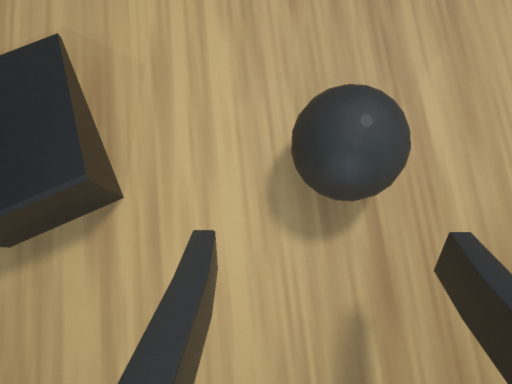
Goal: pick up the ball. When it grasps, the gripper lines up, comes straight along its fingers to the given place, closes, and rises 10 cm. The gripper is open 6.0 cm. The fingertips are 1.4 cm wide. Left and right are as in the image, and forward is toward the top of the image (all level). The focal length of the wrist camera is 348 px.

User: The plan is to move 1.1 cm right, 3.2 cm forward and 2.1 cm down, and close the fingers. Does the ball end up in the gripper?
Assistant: Yes.

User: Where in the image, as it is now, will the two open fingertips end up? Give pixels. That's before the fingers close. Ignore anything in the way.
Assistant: (258, 160) and (431, 162)
